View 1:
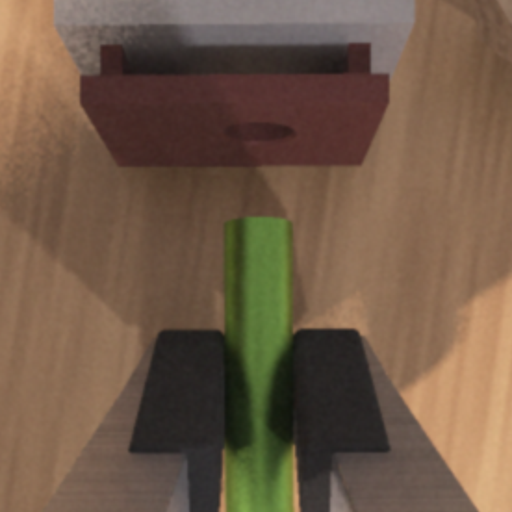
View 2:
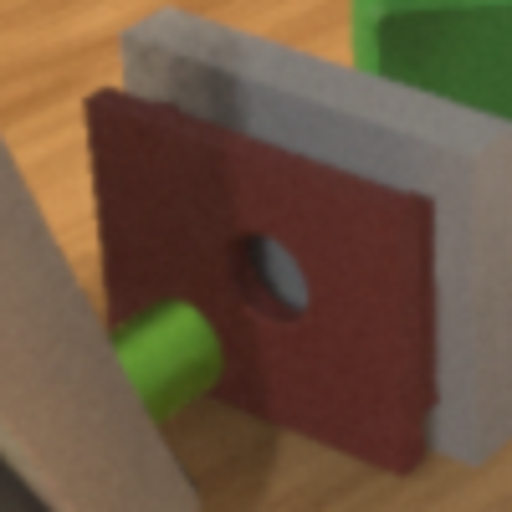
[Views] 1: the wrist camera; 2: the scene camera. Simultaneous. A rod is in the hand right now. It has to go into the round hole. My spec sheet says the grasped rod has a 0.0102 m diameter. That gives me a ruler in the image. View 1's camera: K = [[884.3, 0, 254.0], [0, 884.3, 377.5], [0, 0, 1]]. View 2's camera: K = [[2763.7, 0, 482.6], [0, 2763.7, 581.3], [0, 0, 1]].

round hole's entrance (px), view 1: (257, 134)
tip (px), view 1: (258, 223)
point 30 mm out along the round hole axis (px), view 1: (258, 338)
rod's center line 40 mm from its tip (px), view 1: (259, 496)
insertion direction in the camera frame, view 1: [-0.01, -1.00, 0.02]
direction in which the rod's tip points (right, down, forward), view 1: [-0.01, -1.00, 0.02]
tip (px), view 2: (183, 344)
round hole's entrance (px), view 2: (264, 281)
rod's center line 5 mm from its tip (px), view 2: (150, 367)
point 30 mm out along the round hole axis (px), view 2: (68, 417)
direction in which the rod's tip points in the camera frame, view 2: [0.58, -0.51, 0.64]
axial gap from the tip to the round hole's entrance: 13.0 mm
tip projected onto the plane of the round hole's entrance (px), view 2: (264, 287)
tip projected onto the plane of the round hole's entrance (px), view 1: (257, 136)
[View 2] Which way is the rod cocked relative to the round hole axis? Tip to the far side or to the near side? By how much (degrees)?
0°
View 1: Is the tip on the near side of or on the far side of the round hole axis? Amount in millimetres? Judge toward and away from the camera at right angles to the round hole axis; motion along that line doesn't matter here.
far side, 0.8 mm
